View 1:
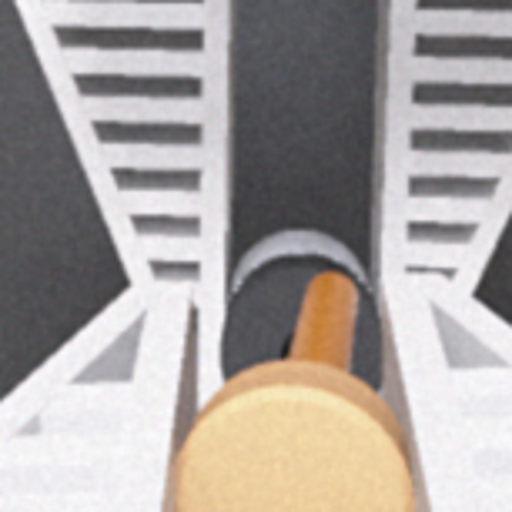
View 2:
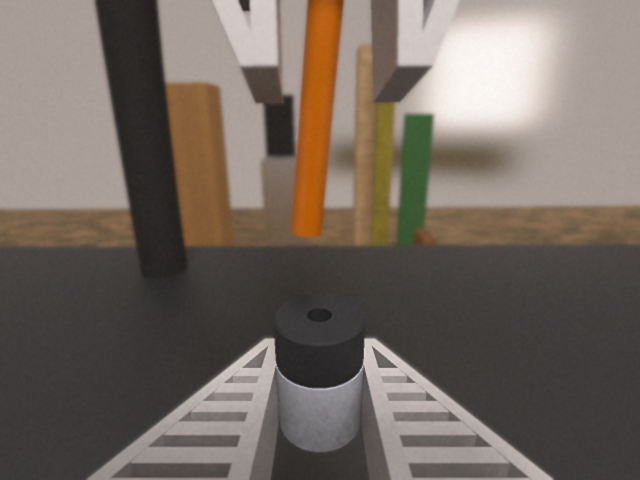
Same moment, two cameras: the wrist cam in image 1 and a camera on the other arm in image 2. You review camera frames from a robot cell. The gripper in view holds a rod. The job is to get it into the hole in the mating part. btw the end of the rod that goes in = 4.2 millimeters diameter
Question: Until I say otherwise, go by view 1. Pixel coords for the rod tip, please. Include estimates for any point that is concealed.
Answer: [331, 298]
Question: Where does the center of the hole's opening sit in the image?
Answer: [303, 353]
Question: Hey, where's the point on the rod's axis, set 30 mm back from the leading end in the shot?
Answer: [301, 455]
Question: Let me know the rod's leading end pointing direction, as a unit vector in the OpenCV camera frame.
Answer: [0.10, -0.03, 0.99]
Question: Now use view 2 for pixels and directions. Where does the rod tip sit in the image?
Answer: [306, 232]
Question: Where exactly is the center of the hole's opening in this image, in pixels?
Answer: [319, 314]
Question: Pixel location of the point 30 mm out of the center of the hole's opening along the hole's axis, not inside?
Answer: [317, 142]
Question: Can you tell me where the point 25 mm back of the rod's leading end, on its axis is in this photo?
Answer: [323, 27]
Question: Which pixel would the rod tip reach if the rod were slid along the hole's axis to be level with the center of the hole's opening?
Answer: [308, 348]
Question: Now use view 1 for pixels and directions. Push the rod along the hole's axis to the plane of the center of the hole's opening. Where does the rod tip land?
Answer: [322, 257]
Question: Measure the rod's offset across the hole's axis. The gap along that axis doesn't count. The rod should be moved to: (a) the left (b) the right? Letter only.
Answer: a
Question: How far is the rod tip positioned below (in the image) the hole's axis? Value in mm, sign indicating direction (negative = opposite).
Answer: -9
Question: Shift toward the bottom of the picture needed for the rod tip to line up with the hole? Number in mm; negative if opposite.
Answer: 9
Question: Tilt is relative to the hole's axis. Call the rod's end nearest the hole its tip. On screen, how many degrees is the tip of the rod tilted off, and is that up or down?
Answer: 5°, up
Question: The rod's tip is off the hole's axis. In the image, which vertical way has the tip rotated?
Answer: Up
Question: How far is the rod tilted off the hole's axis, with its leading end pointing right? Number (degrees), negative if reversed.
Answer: 6
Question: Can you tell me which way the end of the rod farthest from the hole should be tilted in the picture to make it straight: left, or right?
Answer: Right
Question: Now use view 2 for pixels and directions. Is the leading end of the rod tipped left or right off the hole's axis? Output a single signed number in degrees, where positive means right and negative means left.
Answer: -6
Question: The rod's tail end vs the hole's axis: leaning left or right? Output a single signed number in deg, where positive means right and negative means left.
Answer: 6
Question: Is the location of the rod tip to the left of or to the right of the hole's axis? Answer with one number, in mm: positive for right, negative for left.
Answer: -2
